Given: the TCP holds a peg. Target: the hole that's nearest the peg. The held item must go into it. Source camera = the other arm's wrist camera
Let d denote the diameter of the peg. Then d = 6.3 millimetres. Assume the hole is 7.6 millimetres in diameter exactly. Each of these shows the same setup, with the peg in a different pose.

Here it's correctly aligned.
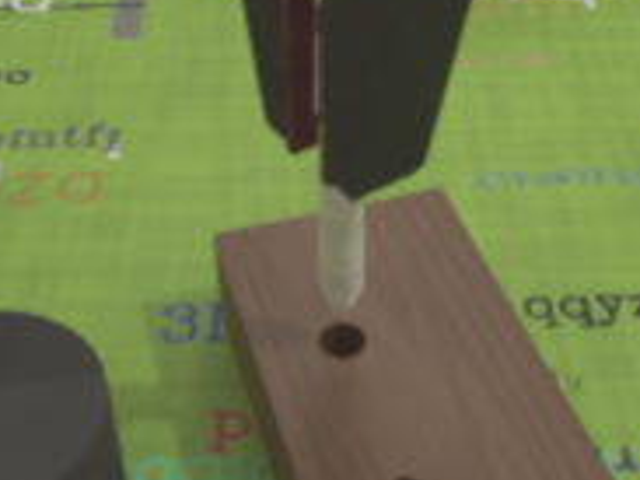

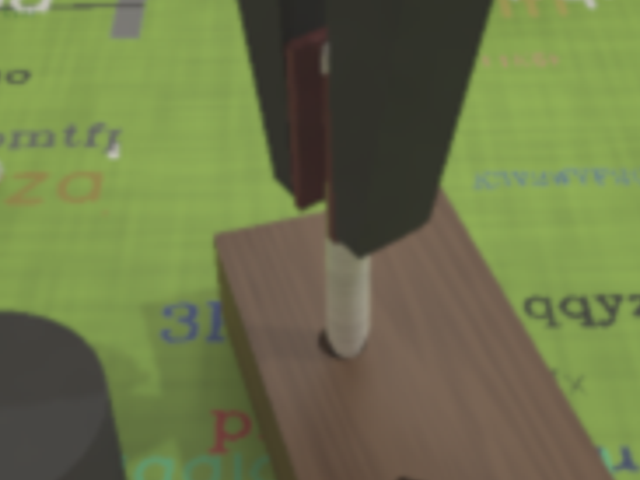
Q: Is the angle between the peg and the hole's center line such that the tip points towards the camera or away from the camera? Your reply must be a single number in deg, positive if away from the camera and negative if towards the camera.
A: 0
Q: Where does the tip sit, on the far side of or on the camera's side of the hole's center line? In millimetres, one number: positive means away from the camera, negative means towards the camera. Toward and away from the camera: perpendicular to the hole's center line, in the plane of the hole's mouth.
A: -2
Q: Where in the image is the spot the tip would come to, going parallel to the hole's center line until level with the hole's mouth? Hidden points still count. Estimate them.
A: (347, 347)
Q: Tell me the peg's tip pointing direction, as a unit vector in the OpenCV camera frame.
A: [0.02, 0.74, 0.67]

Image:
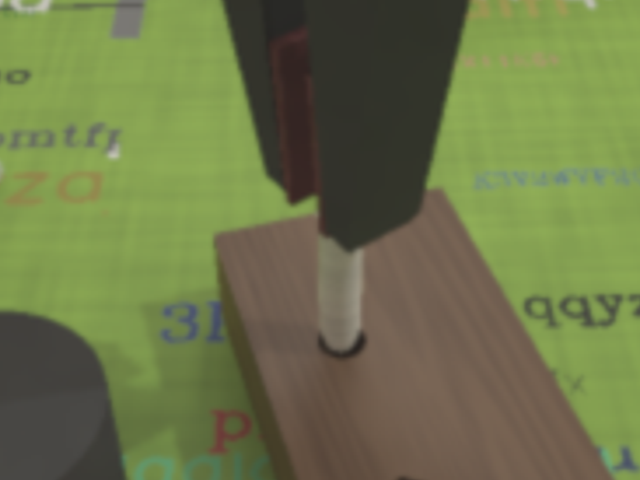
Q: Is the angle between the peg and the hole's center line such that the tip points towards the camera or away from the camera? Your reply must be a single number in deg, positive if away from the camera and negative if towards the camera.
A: 0
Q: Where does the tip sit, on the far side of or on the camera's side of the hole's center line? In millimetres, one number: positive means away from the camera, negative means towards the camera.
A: 0
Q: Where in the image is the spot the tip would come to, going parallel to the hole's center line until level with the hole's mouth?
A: (340, 342)
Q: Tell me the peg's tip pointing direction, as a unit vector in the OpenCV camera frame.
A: [0.02, 0.74, 0.67]
